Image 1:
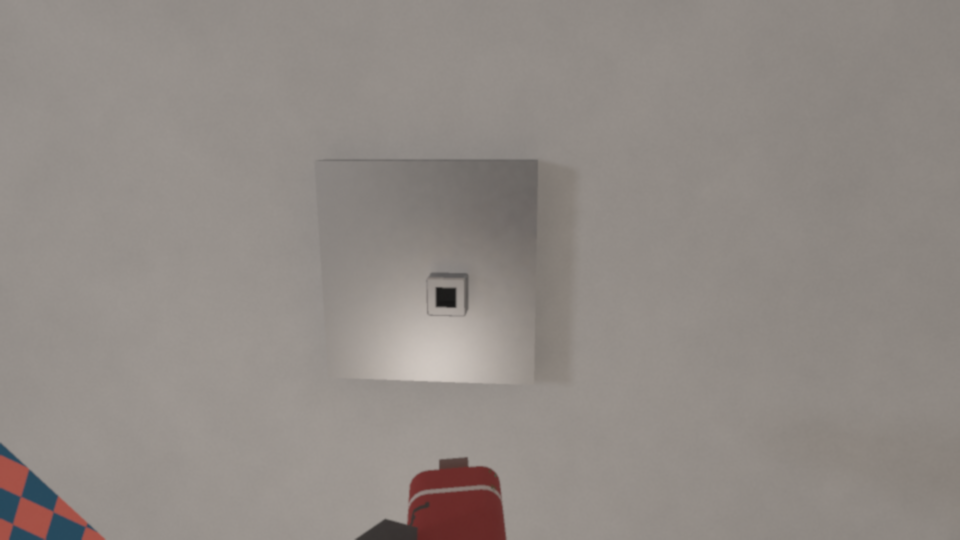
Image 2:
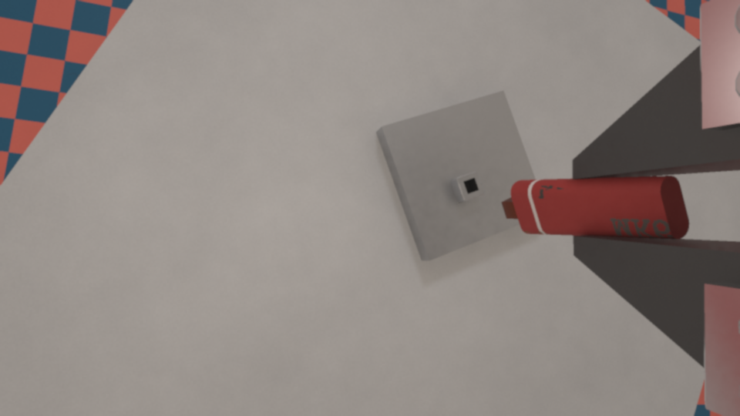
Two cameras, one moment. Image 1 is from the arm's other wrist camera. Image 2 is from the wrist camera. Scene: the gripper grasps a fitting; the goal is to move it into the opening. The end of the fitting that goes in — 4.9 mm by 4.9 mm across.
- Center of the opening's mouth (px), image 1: (445, 297)
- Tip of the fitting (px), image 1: (454, 471)
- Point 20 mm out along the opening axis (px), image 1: (431, 323)
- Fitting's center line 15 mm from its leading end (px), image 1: (455, 519)
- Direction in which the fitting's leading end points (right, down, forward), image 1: [-0.05, -0.13, 0.99]
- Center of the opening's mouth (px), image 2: (471, 185)
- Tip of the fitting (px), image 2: (510, 207)
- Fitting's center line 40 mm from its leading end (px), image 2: (650, 207)
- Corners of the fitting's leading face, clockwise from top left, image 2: (500, 202), (514, 195), (519, 212), (506, 218)
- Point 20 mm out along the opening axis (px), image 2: (498, 176)
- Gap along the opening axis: 47.1 mm
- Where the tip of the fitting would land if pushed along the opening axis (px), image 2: (439, 220)
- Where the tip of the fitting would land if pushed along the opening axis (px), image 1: (480, 365)
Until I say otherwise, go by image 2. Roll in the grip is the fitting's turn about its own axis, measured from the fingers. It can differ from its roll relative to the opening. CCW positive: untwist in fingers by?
-21°
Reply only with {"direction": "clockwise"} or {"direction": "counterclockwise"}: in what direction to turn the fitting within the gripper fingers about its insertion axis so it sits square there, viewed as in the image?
{"direction": "clockwise"}
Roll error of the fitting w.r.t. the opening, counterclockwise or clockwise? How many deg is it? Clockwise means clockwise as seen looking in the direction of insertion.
Counterclockwise, 3°
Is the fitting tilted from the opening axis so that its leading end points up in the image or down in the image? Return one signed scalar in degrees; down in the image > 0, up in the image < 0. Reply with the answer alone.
-8
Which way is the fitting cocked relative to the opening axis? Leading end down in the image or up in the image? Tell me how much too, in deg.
Up, 8°
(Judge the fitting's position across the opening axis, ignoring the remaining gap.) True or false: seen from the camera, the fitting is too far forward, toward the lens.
True
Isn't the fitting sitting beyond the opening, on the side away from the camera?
No
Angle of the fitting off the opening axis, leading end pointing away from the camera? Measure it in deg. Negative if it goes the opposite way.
-6
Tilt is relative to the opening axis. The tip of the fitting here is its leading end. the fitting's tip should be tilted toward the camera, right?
no
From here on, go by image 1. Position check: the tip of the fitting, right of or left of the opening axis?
Right
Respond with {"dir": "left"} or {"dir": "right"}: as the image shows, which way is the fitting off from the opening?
{"dir": "right"}
